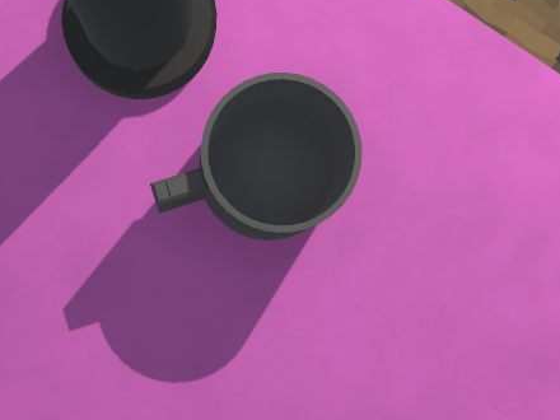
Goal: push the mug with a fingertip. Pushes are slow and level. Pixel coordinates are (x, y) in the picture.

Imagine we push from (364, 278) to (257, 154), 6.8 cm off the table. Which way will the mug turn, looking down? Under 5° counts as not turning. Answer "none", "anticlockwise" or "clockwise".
none
